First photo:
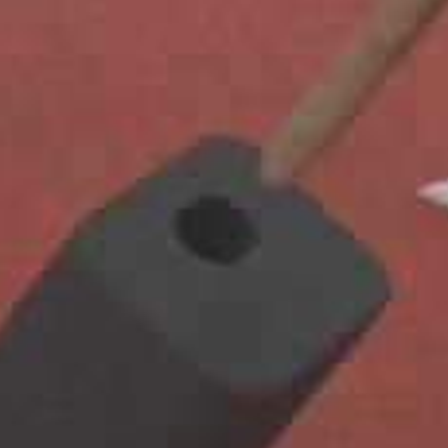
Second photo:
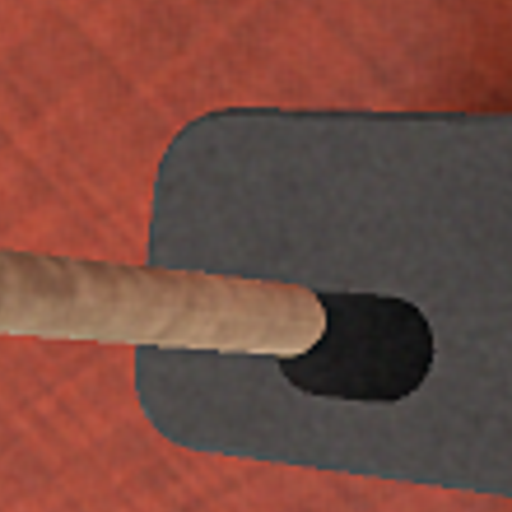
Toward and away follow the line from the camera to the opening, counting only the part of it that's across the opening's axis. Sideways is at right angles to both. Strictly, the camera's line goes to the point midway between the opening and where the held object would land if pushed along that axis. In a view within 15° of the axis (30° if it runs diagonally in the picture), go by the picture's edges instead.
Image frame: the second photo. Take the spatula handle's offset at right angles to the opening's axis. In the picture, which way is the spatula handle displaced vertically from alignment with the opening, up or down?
Up
